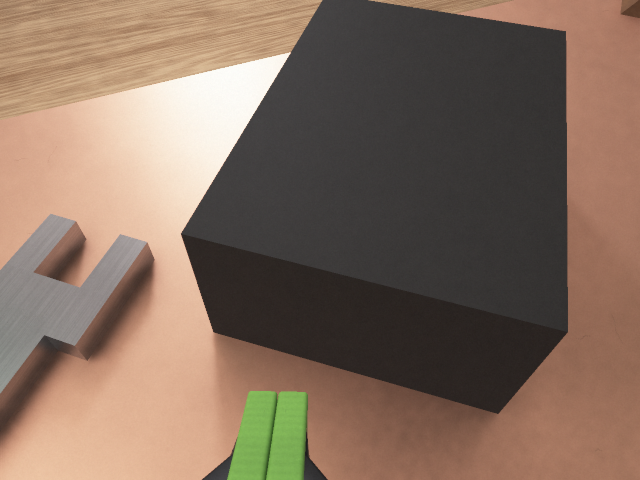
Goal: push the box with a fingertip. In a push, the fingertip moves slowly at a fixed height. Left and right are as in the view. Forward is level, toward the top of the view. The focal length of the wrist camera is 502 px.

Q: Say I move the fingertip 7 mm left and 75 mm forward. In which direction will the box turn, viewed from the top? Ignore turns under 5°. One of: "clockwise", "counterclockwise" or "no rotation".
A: clockwise
